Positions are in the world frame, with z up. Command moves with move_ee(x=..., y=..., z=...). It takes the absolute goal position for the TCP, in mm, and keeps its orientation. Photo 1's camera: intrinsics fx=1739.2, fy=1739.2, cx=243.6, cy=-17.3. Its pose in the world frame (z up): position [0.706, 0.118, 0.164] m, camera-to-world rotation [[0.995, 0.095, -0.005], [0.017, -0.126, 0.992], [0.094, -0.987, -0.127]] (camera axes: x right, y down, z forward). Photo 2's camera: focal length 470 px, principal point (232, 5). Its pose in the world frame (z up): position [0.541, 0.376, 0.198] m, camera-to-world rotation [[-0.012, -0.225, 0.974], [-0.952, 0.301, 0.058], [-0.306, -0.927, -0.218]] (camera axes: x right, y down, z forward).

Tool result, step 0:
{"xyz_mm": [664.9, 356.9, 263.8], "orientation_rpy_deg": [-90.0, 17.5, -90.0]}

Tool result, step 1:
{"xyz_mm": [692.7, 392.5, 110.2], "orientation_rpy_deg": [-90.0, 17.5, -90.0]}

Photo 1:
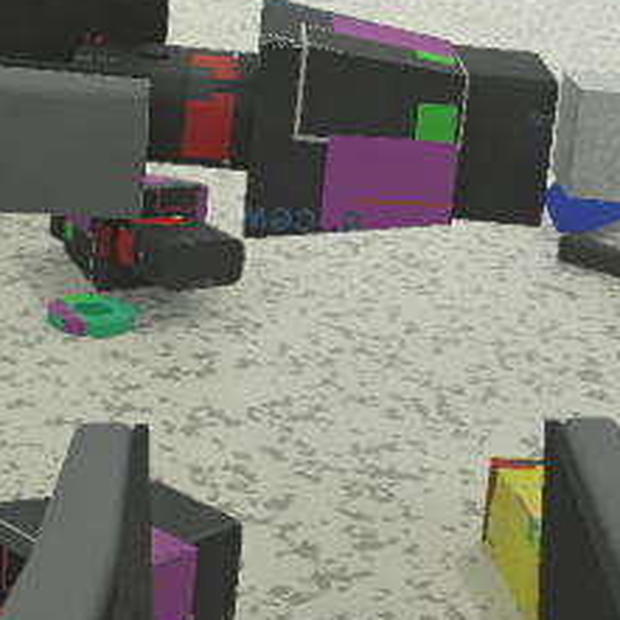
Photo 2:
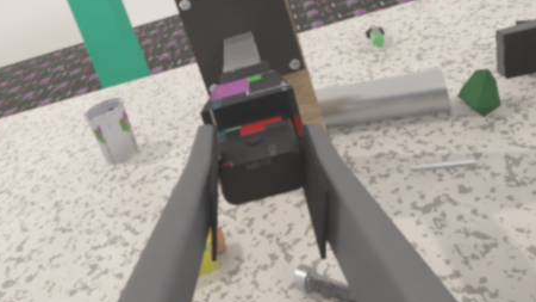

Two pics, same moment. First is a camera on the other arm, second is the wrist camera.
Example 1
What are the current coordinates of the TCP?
[692.7, 392.5, 110.2]
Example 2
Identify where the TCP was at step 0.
[664.9, 356.9, 263.8]
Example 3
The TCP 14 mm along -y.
move_ee(x=692.7, y=378.5, z=110.2)
